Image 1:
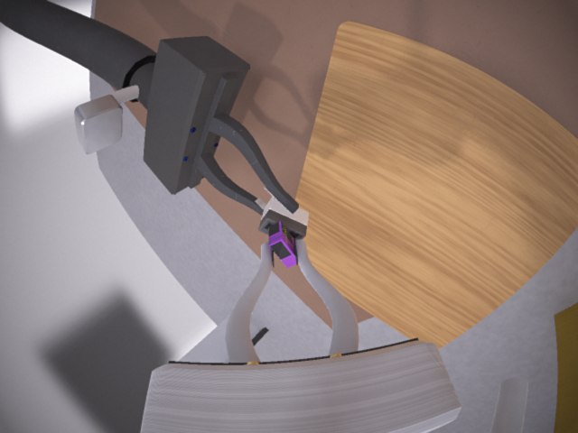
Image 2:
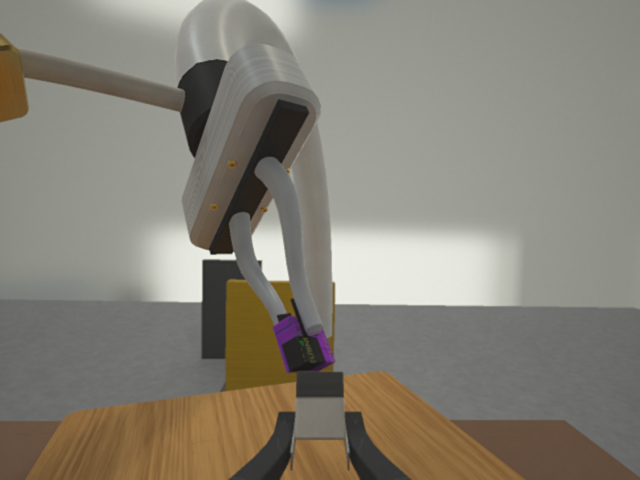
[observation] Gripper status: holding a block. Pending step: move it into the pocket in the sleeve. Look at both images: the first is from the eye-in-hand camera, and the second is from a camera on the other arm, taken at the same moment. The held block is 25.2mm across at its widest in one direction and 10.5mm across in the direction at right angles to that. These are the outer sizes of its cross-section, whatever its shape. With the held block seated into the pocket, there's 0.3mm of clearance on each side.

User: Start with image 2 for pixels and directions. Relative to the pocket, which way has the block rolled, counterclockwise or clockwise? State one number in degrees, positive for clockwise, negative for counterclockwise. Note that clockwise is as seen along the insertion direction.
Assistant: 33.1

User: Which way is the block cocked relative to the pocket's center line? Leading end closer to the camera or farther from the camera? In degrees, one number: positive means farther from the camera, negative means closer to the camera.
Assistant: -4.6

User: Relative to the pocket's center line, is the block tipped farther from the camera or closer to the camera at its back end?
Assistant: Farther

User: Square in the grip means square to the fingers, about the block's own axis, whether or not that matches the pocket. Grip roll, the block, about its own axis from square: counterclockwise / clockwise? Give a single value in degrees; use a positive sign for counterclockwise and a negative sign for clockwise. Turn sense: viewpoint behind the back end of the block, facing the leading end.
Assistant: 25.9
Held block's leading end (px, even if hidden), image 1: (283, 235)
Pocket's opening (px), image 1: (281, 233)
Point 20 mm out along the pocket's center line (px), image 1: (276, 255)
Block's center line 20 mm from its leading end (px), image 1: (284, 253)
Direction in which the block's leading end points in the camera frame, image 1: [-0.07, -0.55, 0.83]
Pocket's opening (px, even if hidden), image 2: (320, 376)
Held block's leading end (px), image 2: (312, 367)
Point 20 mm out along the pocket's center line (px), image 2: (320, 330)
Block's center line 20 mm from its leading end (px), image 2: (298, 326)
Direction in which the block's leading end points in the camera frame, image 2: [0.35, 0.80, -0.49]
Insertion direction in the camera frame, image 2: [0.00, 0.89, -0.45]
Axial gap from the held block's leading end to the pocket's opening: 4 mm
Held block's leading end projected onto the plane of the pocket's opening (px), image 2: (312, 376)
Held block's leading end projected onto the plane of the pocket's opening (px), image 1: (284, 231)

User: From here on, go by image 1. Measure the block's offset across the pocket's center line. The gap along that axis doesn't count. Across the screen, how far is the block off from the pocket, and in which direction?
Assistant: 1 mm to the right

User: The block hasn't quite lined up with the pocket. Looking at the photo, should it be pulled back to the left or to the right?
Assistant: It should be pulled back to the left.

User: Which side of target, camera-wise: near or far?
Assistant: Near.

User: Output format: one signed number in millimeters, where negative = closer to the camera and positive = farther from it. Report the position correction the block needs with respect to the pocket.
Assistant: 3
